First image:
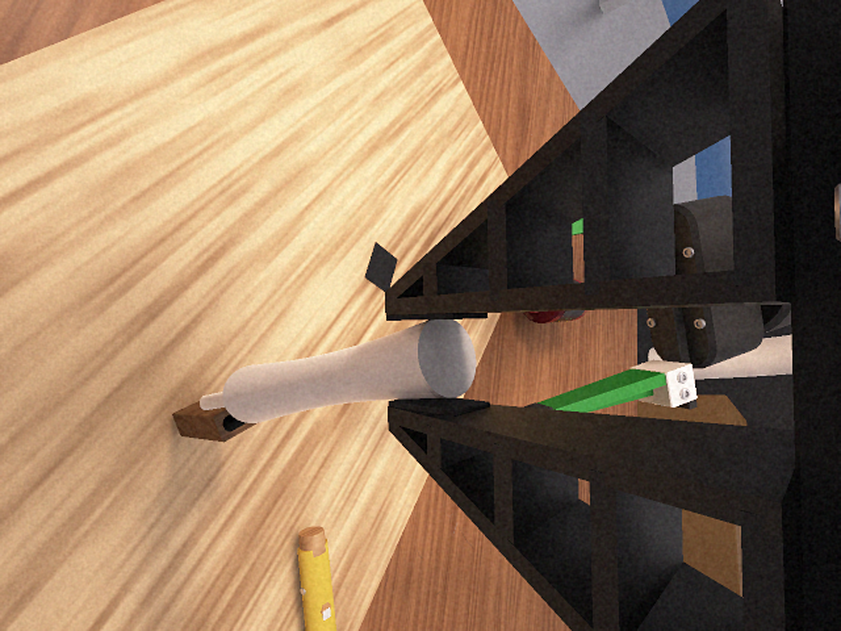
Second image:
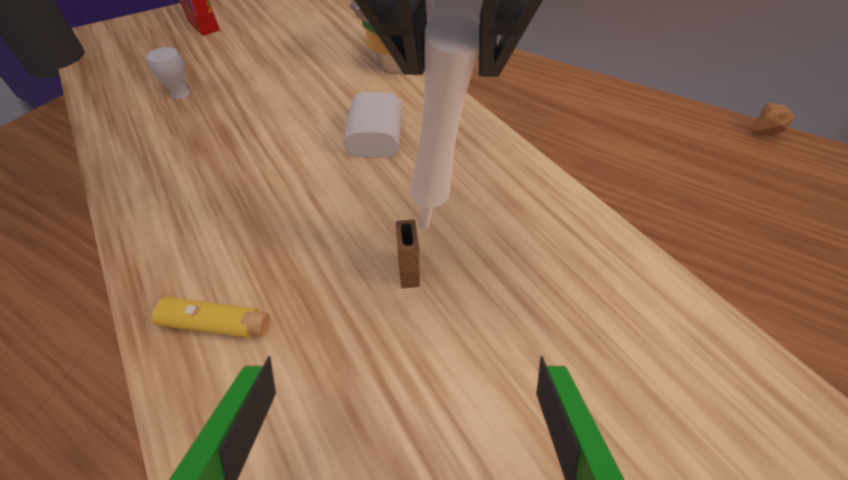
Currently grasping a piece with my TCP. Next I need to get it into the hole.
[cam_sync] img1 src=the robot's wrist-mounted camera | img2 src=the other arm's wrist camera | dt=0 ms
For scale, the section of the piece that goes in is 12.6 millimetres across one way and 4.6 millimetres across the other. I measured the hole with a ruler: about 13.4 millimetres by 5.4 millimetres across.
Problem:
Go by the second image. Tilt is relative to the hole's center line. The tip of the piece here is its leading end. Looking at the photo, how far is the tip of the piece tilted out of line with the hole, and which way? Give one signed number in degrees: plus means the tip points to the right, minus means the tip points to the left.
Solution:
-5°

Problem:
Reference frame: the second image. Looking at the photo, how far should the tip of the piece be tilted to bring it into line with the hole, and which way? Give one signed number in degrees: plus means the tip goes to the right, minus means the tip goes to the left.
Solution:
5°

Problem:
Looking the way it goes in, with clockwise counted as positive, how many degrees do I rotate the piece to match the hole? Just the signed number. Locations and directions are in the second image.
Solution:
-18

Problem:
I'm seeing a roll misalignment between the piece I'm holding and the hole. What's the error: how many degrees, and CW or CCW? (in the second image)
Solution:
18° CW

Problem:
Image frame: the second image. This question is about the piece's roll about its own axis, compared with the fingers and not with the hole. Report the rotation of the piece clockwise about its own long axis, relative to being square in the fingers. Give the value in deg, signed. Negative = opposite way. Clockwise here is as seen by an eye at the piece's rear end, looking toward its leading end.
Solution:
+1

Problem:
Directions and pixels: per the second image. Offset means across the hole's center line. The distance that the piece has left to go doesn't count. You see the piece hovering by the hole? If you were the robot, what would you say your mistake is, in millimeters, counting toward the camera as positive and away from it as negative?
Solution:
-7.1 mm

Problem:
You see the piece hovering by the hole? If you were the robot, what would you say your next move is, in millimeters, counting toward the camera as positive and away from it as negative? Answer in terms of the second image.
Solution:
+7.1 mm

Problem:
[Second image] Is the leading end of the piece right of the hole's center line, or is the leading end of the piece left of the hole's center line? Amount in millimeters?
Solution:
Right, 8.4 mm

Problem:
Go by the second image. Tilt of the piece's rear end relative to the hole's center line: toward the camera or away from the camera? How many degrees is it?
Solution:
Toward, 4°

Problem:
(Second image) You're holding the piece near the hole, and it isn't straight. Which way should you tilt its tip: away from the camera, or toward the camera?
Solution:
toward
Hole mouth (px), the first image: [241, 417]
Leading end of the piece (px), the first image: [217, 401]
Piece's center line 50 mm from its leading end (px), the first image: [320, 381]
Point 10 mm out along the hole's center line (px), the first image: [257, 418]
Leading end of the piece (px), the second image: [425, 219]
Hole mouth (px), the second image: [407, 234]
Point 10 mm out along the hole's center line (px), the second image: [406, 219]
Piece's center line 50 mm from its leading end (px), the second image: [437, 137]
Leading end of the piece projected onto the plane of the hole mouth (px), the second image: [425, 222]
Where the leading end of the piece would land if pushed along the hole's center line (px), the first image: [214, 400]

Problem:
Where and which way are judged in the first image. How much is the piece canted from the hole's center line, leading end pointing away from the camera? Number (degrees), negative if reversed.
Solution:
-2
